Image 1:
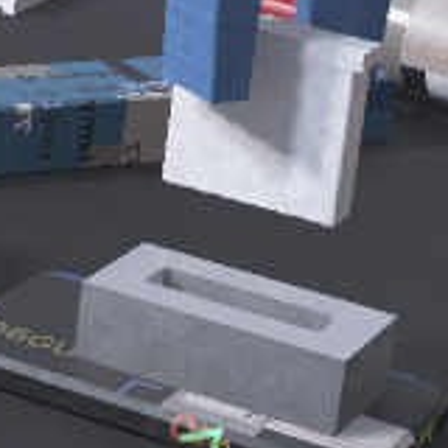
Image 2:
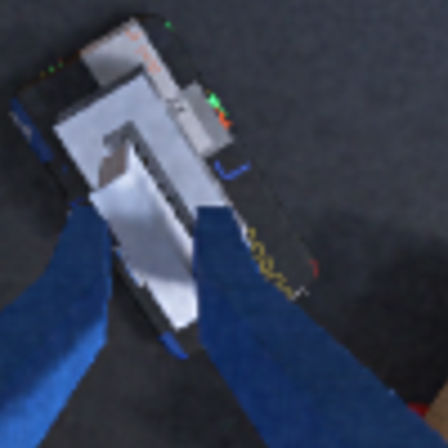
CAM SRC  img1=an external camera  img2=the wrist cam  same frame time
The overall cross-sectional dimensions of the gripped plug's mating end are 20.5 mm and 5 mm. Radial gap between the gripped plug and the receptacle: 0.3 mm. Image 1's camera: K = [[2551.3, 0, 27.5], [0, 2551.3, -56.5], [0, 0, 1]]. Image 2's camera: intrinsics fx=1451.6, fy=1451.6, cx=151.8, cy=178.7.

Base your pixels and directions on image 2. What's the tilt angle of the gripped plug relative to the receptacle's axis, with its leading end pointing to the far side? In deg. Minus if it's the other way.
0

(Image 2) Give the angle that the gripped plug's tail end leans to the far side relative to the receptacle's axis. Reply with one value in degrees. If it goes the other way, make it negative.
0

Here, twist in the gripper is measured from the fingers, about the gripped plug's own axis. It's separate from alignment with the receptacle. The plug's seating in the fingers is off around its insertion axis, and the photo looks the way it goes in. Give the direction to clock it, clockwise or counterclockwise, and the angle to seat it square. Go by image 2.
clockwise, 32°

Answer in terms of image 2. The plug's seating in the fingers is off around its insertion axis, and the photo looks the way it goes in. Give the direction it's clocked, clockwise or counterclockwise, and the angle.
counterclockwise, 32°
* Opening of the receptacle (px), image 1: (240, 298)
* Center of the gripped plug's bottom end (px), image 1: (254, 198)
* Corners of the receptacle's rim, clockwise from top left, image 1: (143, 280), (165, 266), (338, 317), (319, 333)
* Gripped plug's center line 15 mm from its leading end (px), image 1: (272, 67)
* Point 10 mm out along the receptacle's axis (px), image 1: (251, 214)
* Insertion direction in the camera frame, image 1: [-0.11, 0.96, 0.25]
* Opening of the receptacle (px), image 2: (152, 186)
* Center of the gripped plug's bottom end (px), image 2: (151, 209)
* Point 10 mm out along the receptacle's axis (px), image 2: (152, 205)
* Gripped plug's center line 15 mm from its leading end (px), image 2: (151, 241)
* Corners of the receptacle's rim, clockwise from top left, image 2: (99, 138), (131, 119), (204, 233), (172, 251)
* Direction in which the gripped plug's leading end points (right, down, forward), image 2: [0.00, -0.28, 0.96]
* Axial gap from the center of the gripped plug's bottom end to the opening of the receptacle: 12 mm
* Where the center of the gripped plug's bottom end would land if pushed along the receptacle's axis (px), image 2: (151, 186)
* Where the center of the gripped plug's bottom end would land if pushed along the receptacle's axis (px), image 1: (241, 298)
